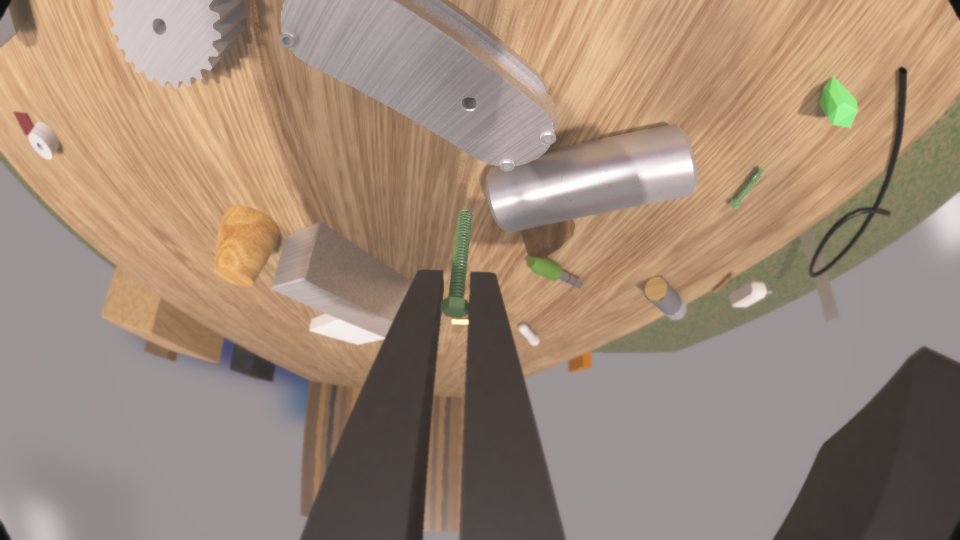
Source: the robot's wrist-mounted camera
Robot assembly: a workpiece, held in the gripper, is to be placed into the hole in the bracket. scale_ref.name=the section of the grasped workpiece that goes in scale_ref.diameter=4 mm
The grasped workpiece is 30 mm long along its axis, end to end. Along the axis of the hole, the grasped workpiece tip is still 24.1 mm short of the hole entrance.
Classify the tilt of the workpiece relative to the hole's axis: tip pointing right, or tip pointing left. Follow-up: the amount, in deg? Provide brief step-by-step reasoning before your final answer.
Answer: Tip at (465, 213)
30 mm back along its center line: (454, 312)
If it were straight, that would be at (460, 316)
The difference has a component of 5.9 px left
At about 4.22 px/mm, that's 5.9 / 4.22 = 1.4 mm
Its tail end leans asin(1.4 / 30) = 3° that way, so its tip points right
=> right, 3°
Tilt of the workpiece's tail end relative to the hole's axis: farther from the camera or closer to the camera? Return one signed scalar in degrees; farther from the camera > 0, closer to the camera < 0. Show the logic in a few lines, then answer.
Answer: Tip at (465, 213)
30 mm back along its center line: (454, 312)
If it were straight, that would be at (460, 316)
The difference has a component of 2.9 px closer to the camera
At about 1.31 px/mm, that's 2.9 / 1.31 = 2.2 mm
Its tail end leans asin(2.2 / 30) = 4° that way, so its tip points farther from the camera
=> -4
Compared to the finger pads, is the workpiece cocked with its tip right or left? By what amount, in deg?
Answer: right, 2°
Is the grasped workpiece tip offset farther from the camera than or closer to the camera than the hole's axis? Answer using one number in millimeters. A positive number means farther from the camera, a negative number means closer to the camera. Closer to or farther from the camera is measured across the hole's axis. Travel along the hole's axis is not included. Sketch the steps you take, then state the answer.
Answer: Tip at (465, 213), hole at (469, 104)
Gap along the axis ≈ 24.1 mm
Pushed straight in, it lands at (469, 153)
Its miss has a component of 49.1 px farther from the camera
Scale that way ≈ 2.47 px/mm
Offset = 49.1 / 2.47 = 19.9 mm
=> 19.9
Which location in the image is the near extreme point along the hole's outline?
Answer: (469, 98)
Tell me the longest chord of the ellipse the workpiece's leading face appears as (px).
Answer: 14 px
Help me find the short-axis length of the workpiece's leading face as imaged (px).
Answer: 9 px
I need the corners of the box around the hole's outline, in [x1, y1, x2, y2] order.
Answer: [461, 98, 477, 110]
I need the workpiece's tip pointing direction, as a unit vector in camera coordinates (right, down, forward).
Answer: [0.07, -0.86, 0.50]
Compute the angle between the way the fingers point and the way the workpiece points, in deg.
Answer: 20°
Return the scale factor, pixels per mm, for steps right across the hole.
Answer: 3.6
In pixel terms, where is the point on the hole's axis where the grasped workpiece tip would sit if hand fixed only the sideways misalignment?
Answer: (464, 164)
